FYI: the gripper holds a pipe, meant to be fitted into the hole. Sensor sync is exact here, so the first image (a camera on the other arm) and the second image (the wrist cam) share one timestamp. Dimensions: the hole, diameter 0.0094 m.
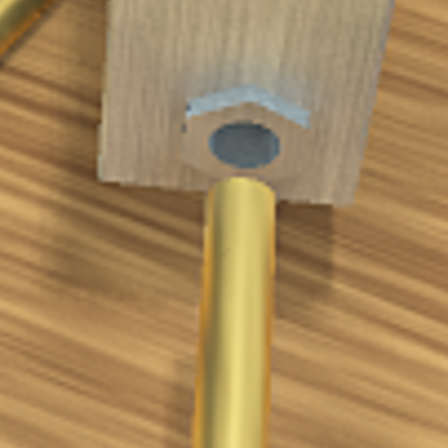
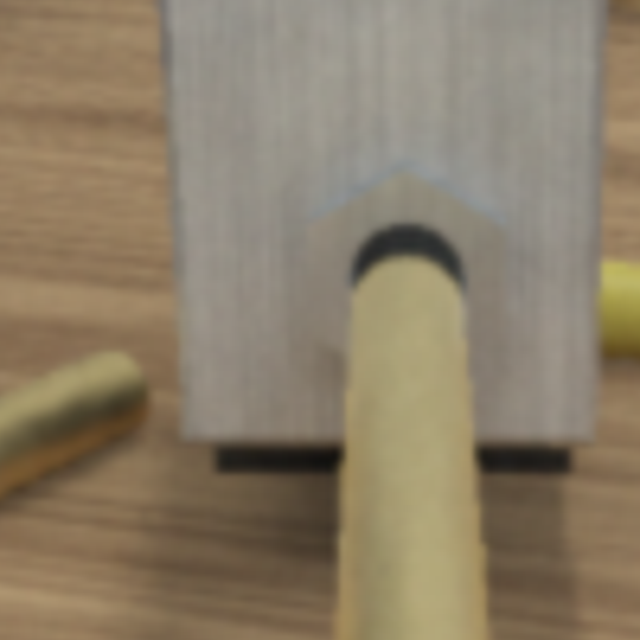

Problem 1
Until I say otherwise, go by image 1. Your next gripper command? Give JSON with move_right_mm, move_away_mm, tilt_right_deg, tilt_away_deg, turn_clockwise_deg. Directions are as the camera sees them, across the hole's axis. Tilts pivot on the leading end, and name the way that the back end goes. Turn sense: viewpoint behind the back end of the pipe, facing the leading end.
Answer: {"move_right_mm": 0.1, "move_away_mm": 0.1, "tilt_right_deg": 0, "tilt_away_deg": 0, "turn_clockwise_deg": 0}
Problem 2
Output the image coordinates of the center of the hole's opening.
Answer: x=244, y=145
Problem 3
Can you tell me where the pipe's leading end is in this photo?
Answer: x=241, y=199
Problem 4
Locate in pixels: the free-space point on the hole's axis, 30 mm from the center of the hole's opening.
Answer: x=235, y=336
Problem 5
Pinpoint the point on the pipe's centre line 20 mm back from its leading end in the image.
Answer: x=235, y=329
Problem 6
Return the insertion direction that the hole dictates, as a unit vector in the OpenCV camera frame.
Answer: [0.15, -0.70, 0.70]
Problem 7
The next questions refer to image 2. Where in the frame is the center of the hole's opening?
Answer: x=407, y=281
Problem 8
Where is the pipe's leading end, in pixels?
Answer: x=407, y=313
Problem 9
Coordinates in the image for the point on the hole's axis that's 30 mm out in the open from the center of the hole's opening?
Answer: x=409, y=403
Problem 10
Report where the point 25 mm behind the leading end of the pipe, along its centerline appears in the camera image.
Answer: x=409, y=421
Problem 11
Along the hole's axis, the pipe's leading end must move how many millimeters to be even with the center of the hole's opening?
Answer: 9 mm
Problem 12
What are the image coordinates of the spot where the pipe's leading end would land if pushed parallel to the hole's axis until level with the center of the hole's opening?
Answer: x=406, y=280
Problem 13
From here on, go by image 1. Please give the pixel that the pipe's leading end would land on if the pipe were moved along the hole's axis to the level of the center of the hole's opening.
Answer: x=244, y=144
